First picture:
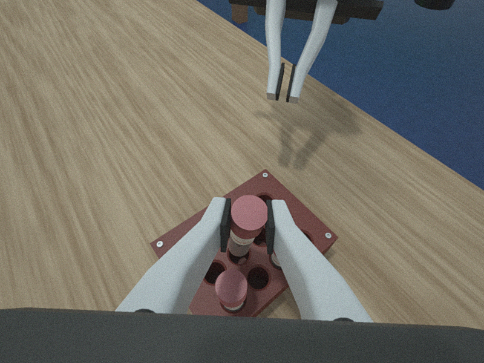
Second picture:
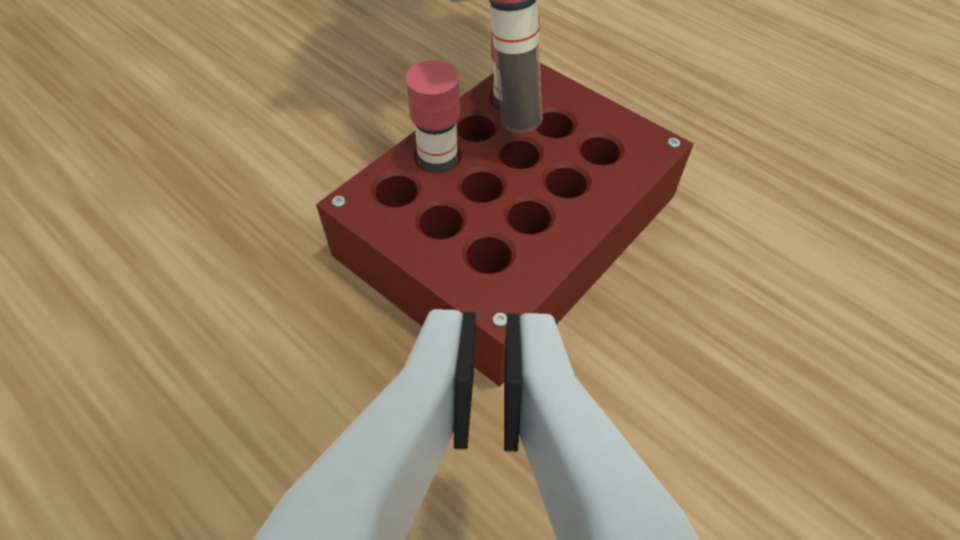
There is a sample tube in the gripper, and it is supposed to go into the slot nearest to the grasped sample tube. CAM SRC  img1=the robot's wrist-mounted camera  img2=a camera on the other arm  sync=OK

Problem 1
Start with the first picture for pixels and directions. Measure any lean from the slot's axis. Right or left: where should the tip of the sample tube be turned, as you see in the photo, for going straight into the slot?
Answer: right
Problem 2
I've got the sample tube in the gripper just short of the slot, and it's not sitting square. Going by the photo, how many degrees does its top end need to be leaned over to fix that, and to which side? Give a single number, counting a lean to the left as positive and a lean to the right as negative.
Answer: 5°
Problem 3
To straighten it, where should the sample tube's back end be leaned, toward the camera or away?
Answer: It should be leaned away from the camera.
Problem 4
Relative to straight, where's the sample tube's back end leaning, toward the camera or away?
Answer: It's leaning toward the camera.
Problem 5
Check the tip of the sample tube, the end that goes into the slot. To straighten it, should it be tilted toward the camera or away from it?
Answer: Toward the camera
